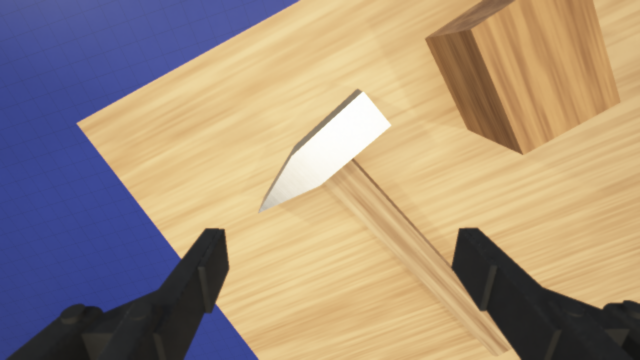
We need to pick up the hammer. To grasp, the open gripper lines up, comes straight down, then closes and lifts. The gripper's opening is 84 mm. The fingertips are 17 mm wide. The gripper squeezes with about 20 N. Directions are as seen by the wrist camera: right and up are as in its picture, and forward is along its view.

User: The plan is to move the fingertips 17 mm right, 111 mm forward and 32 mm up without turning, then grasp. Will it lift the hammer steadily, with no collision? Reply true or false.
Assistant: false
